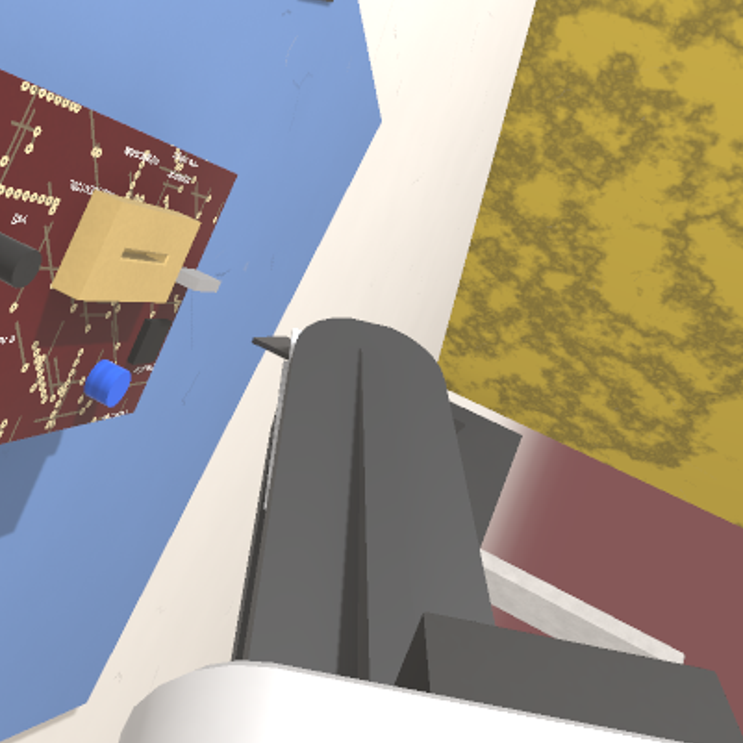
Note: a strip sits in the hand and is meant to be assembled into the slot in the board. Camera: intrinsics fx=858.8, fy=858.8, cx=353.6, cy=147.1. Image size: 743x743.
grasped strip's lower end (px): (269, 339)
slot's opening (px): (146, 257)
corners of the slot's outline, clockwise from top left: (125, 249), (168, 256), (165, 264), (121, 258)
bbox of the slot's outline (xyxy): [121, 249, 168, 264]
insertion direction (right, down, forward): [-0.89, -0.35, 0.27]
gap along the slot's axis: 21.9 mm
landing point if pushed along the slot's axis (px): (159, 286)
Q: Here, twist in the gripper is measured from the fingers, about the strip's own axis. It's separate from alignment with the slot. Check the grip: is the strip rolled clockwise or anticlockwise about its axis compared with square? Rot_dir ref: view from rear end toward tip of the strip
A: clockwise
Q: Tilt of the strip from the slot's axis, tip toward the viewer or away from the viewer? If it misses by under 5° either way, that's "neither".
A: neither
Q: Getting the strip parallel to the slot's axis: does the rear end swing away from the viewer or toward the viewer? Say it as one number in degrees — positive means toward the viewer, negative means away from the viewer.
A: -2.3
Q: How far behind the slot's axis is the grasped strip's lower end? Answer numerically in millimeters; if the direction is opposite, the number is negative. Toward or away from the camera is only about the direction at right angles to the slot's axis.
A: 10.1
